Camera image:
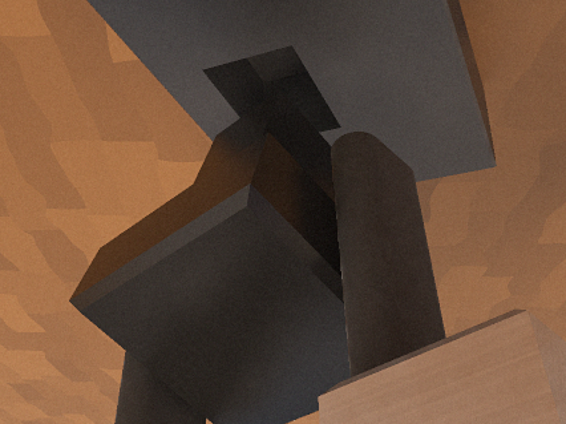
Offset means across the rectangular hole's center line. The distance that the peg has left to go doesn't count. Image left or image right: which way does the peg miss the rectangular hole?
Image right
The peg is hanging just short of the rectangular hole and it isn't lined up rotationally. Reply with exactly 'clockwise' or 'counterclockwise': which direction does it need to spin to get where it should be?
clockwise
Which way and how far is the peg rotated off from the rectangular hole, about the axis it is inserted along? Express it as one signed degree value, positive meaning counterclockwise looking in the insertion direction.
+21°
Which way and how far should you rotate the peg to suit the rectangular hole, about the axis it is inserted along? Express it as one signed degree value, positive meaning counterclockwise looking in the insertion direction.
-21°
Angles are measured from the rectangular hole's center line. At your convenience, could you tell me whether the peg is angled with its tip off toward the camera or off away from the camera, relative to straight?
Away
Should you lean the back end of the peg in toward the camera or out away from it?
away
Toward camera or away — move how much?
1.4 mm away from the camera.
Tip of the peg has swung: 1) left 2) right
2
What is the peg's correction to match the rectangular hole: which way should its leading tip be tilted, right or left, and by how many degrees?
Left, 9 degrees
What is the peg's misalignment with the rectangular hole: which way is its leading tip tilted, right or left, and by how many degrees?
Right, 9 degrees
